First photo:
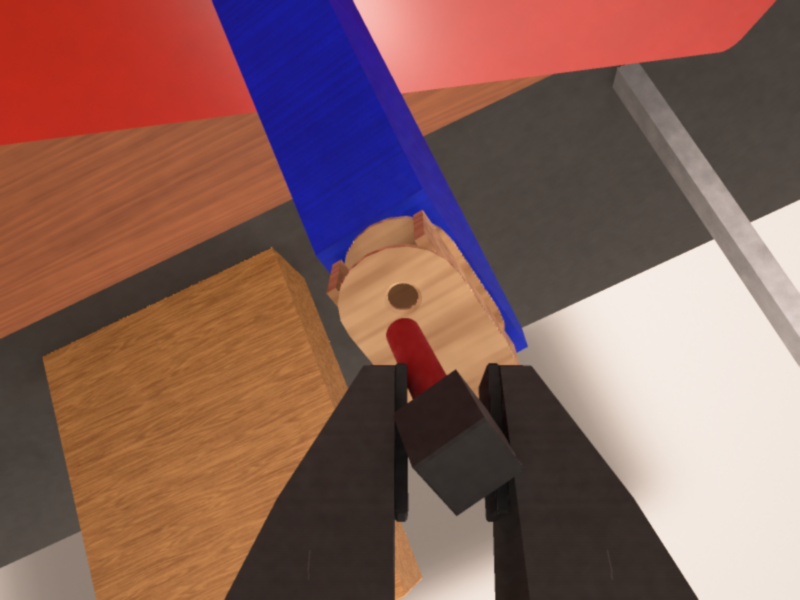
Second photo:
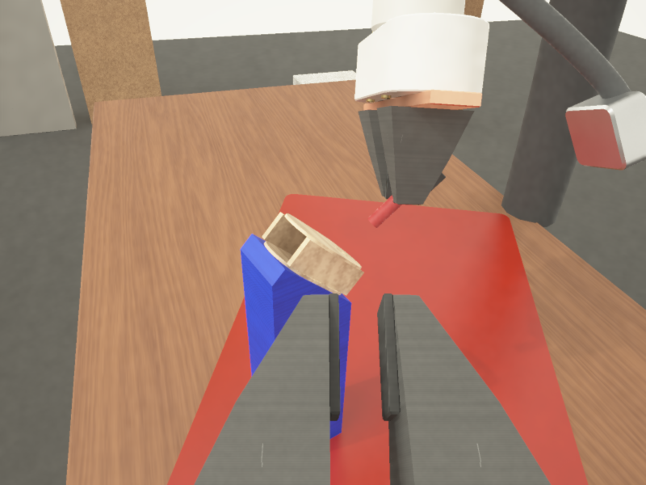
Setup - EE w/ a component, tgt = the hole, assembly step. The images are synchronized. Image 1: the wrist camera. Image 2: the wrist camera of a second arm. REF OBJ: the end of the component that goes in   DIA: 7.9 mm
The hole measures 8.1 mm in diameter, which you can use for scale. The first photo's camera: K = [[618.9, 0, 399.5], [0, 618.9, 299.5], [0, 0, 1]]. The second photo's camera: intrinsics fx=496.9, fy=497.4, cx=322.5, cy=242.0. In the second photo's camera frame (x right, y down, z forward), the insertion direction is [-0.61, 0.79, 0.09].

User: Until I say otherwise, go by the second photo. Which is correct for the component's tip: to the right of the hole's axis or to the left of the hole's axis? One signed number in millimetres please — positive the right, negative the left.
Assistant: 4.3
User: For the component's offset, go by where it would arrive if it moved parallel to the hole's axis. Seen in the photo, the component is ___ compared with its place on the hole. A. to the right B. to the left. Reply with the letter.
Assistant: A
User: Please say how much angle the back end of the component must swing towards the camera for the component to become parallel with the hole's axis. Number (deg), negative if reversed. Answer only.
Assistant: -10
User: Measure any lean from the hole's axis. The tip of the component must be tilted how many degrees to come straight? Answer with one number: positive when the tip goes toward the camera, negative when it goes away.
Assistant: +10°
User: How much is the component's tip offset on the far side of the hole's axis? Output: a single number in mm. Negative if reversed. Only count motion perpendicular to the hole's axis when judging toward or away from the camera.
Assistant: 1.4
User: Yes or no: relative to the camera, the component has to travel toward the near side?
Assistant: Yes
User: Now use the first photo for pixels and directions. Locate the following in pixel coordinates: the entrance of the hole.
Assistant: (403, 298)
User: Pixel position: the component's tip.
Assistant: (403, 333)
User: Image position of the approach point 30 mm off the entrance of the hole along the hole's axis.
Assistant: (403, 365)
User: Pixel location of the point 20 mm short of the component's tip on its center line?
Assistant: (425, 379)
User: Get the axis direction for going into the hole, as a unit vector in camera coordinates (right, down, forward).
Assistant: [0.00, -0.49, 0.87]
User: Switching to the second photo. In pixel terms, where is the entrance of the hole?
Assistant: (341, 251)
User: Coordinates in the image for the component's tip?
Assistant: (372, 223)
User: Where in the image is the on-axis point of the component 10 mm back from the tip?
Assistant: (384, 211)
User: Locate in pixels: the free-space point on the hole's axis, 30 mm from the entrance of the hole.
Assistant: (372, 210)
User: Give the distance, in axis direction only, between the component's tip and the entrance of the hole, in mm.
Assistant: 24.1
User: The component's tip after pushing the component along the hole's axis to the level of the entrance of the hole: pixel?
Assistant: (347, 255)
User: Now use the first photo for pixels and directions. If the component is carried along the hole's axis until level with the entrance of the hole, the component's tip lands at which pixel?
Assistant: (402, 283)
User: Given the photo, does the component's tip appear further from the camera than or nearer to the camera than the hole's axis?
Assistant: Nearer
